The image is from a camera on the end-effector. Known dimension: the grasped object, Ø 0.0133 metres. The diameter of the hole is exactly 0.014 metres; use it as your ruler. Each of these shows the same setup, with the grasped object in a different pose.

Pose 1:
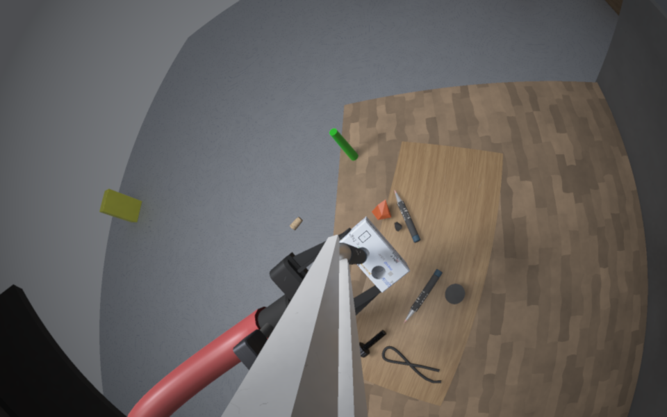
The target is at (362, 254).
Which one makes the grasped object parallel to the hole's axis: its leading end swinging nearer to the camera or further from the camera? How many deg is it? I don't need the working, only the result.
Nearer, 16°
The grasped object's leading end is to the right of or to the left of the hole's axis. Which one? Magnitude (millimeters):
Left, 1.9 mm
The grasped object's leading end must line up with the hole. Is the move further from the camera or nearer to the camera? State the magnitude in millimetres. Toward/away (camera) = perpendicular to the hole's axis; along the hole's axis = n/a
Further, 1.3 mm
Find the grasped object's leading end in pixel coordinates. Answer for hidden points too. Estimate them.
(359, 256)
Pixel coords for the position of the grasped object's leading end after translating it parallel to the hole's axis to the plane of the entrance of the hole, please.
(360, 252)
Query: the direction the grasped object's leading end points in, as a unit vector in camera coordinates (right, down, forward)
[0.23, 0.20, 0.95]
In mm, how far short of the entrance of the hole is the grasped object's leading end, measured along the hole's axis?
Hard to tell from this far: about 5 to 31 mm. A closer look would help.

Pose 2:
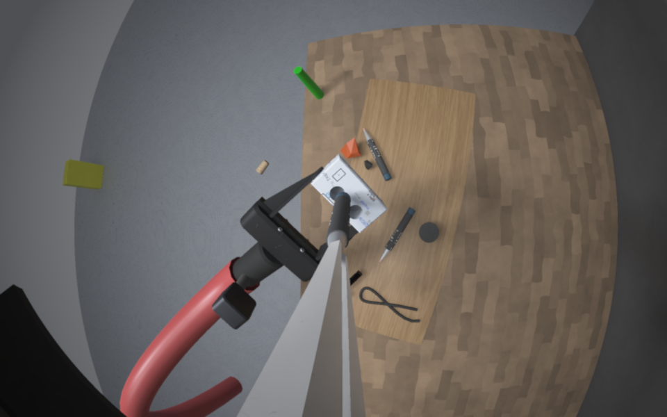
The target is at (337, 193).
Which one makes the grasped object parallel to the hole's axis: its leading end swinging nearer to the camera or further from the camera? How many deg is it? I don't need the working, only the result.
Further, 1°
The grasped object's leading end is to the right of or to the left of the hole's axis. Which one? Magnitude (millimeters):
Right, 4.8 mm
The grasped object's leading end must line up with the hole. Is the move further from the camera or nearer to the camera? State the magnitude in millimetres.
Nearer, 3.0 mm
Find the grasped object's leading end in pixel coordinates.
(343, 198)
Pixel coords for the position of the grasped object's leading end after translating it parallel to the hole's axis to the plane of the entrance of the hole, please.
(342, 196)
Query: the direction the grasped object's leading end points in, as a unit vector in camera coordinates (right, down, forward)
[0.08, -0.33, 0.94]
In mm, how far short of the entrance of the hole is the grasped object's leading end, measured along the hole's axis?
Hard to tell when looking along the axis: about 0 to 24 mm. A side view would settle it.

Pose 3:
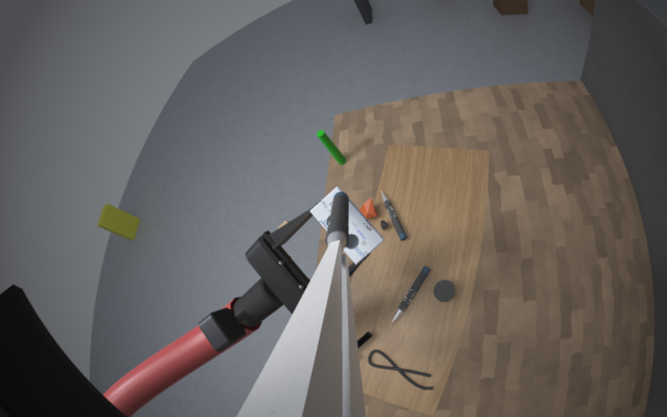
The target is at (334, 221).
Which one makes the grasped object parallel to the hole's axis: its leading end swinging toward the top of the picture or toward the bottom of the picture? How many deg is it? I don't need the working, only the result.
Down, 21°
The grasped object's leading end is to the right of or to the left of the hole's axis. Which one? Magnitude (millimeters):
Right, 7.8 mm
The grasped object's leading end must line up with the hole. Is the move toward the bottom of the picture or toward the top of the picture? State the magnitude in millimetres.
Down, 20.2 mm
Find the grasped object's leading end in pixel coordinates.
(341, 198)
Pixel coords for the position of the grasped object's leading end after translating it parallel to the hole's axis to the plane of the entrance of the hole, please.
(342, 199)
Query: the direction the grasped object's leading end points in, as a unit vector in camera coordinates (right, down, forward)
[0.06, -0.33, 0.94]
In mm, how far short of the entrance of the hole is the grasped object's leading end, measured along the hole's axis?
Hard to tell when looking along the axis: about 3 to 28 mm. A side view would settle it.

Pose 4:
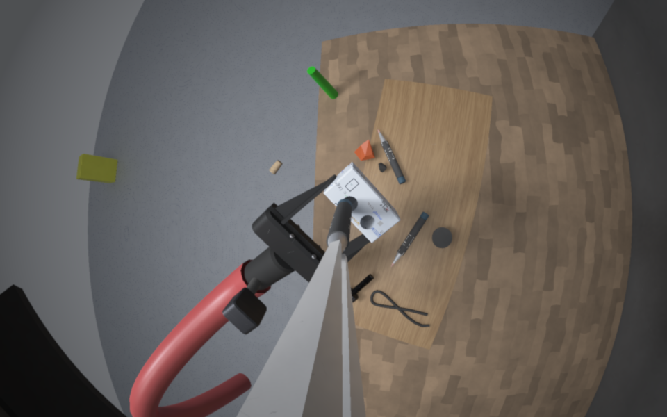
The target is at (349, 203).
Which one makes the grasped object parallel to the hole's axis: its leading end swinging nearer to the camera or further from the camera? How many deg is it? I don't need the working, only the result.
Nearer, 4°
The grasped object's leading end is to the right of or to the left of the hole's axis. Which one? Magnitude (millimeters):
Left, 4.6 mm
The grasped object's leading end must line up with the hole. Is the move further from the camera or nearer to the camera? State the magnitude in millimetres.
Nearer, 1.5 mm
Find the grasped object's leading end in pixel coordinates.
(344, 205)
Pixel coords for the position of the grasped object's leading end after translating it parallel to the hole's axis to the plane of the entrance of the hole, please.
(344, 205)
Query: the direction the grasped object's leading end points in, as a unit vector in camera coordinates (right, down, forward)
[0.09, -0.26, 0.96]
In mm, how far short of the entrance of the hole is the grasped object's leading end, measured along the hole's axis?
Hard to tell from this far: about 0 to 18 mm. A closer look would help.

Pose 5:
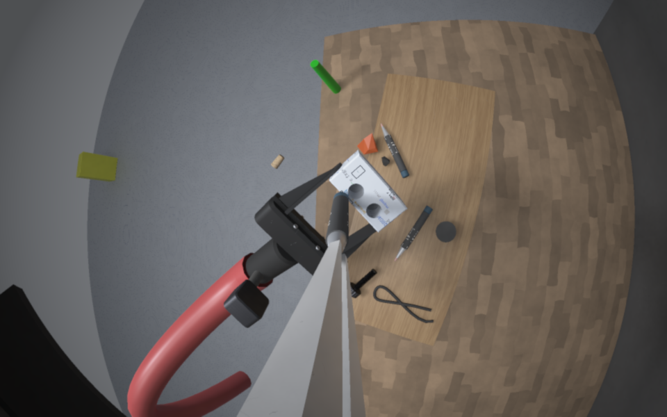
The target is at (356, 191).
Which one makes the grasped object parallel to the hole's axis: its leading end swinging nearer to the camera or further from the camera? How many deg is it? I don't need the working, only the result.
0°
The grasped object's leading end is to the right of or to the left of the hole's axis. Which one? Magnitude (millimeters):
Left, 12.8 mm
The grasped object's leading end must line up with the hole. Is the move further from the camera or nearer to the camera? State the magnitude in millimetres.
Nearer, 6.7 mm
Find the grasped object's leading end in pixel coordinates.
(341, 198)
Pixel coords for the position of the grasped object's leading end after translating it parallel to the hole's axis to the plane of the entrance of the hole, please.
(341, 198)
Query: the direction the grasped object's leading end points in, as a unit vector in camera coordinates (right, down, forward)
[0.06, -0.33, 0.94]
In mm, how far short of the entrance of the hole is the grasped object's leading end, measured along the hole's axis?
Hard to tell from this far: about 0 to 16 mm. A closer look would help.

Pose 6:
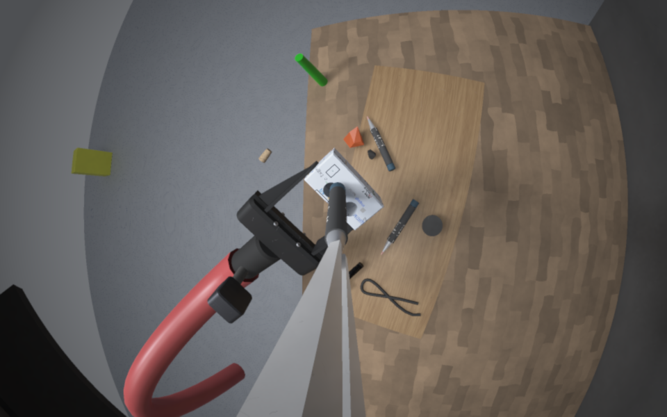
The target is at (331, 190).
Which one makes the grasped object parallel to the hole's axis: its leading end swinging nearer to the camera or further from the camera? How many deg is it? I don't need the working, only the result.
Further, 3°
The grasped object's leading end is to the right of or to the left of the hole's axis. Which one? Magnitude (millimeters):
Right, 5.5 mm
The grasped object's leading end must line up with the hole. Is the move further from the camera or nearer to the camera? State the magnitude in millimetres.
Further, 1.8 mm
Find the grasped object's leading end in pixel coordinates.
(337, 189)
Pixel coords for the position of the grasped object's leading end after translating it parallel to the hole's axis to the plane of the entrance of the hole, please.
(337, 189)
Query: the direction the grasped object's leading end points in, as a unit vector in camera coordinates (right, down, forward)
[0.02, -0.41, 0.91]
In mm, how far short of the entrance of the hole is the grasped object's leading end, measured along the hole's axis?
Hard to tell from this far: about 0 to 16 mm. A closer look would help.

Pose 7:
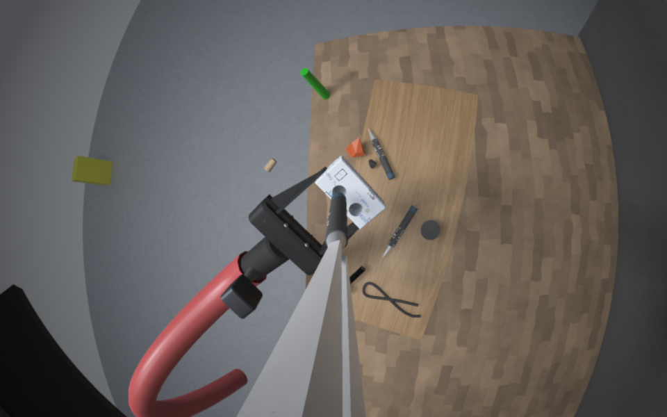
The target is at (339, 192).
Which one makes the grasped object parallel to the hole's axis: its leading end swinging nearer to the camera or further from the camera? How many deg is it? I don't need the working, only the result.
0°
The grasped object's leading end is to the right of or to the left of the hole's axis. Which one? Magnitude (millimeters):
Left, 0.2 mm
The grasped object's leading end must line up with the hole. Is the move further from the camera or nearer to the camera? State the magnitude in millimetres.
0.0 mm
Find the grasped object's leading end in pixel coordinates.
(338, 199)
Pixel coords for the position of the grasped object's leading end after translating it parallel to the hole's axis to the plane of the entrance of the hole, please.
(339, 192)
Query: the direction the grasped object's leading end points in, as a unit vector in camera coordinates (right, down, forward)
[0.03, -0.32, 0.95]
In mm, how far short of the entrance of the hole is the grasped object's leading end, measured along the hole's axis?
Hard to tell from this far: about 15 to 41 mm. A closer look would help.

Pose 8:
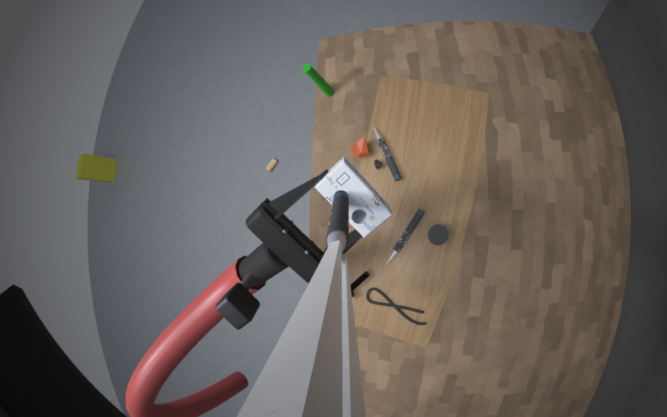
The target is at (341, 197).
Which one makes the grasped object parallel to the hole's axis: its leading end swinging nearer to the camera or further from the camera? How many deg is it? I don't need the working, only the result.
0°
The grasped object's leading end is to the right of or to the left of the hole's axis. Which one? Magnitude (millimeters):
0.0 mm
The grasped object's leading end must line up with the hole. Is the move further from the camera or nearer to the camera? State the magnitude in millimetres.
0.0 mm
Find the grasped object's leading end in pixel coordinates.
(341, 198)
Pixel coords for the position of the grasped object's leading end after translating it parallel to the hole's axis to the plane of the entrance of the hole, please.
(341, 197)
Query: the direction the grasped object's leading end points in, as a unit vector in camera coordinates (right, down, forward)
[0.06, -0.33, 0.94]
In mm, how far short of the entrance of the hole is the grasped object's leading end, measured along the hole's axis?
Hard to tell from this far: about 0 to 18 mm. A closer look would help.
